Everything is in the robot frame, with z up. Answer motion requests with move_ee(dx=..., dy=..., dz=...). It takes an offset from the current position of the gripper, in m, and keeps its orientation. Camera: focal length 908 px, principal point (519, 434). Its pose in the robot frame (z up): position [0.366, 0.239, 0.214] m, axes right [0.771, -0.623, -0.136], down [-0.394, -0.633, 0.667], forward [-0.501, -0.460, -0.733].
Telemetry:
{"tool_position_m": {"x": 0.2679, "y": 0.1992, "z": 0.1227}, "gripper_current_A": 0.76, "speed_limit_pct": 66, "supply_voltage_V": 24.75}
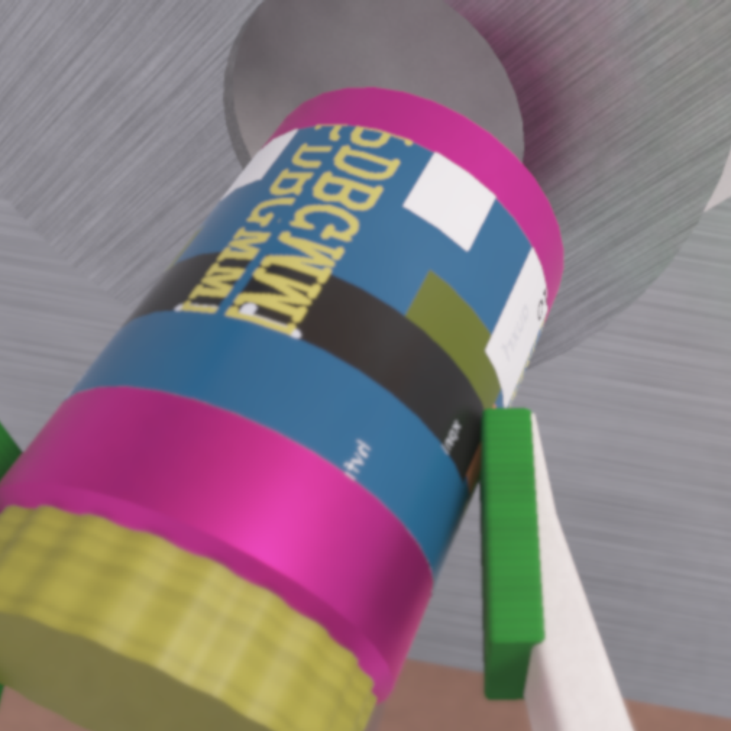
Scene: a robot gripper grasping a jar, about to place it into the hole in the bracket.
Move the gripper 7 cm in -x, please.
move_ee(dx=-0.0700, dy=0.0000, dz=0.0000)
